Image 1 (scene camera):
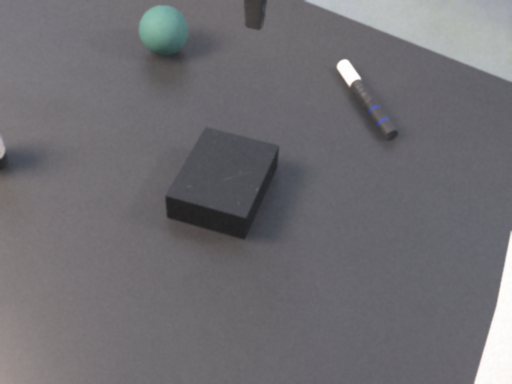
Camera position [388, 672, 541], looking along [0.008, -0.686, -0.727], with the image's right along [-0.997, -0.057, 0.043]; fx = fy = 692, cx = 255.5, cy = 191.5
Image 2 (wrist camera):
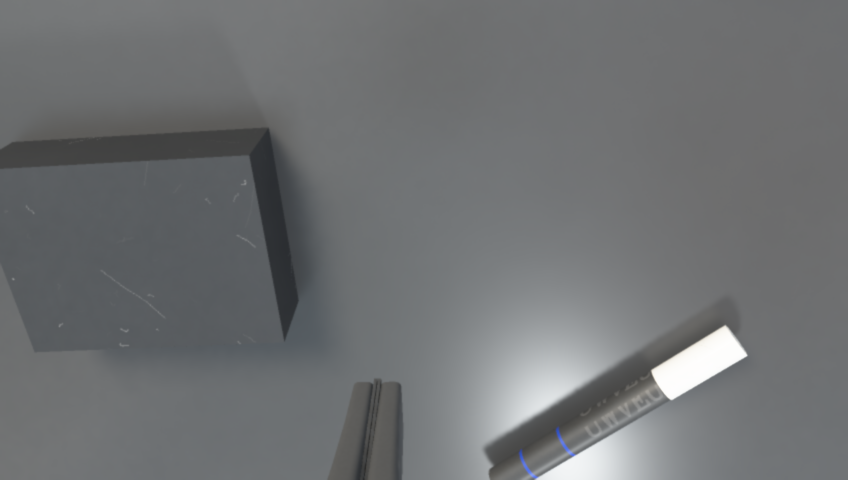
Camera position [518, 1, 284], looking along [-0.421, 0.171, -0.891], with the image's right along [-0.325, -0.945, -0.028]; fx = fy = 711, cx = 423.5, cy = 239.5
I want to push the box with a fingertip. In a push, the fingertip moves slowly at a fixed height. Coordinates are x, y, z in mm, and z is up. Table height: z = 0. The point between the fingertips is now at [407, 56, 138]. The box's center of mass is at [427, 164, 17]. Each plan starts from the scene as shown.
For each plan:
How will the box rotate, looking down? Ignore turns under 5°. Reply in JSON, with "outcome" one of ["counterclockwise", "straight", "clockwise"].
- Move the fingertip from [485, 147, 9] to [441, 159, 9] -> {"outcome": "straight"}
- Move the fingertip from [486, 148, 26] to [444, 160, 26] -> {"outcome": "straight"}
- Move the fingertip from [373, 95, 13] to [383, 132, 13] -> {"outcome": "clockwise"}
